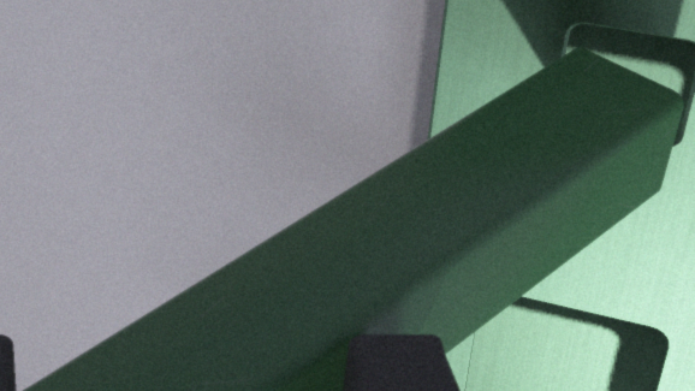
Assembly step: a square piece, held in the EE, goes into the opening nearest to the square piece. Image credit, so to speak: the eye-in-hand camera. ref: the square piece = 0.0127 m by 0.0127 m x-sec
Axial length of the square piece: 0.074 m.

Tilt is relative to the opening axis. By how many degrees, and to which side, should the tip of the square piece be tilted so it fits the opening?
28° to the left
